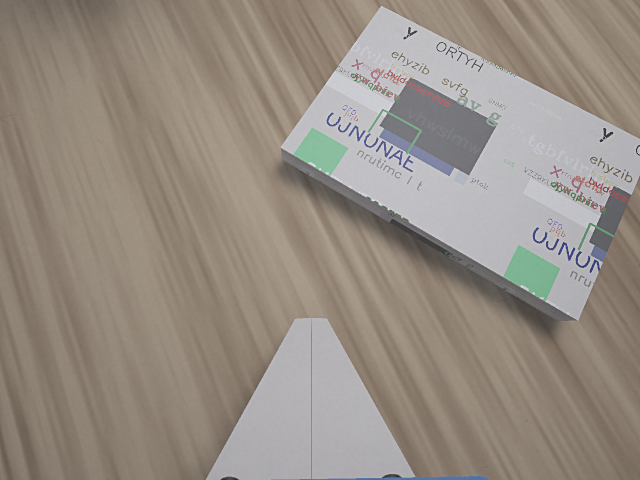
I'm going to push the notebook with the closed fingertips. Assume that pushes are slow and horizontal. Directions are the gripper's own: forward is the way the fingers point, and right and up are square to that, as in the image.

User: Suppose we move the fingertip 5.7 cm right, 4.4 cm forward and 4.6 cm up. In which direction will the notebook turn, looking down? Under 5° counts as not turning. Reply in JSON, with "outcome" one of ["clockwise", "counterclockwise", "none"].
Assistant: {"outcome": "none"}

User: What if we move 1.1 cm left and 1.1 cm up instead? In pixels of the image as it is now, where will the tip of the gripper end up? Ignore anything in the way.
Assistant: [283, 302]
